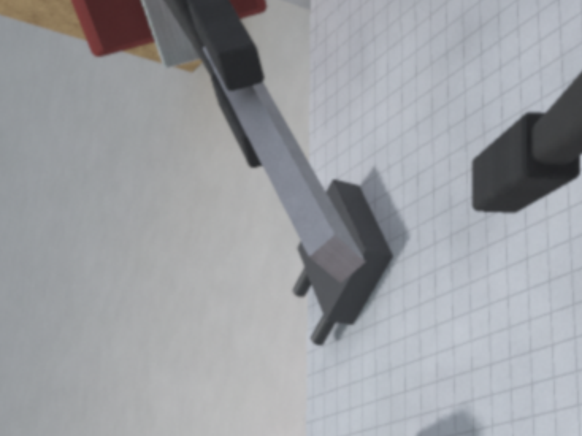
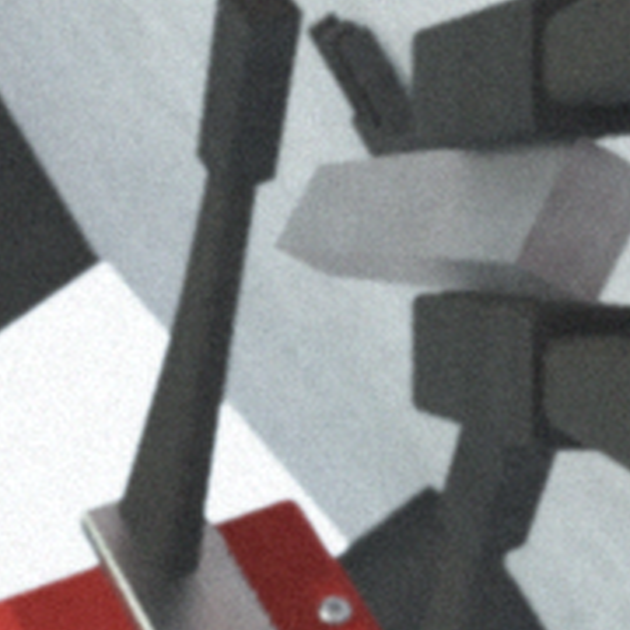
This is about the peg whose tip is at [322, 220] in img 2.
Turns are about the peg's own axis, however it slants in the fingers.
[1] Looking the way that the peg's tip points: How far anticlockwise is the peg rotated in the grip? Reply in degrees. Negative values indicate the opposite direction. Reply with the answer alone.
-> -29
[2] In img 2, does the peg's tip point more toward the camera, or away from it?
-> Away
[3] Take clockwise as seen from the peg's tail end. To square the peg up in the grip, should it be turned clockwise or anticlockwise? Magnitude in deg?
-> Anticlockwise, 29 degrees
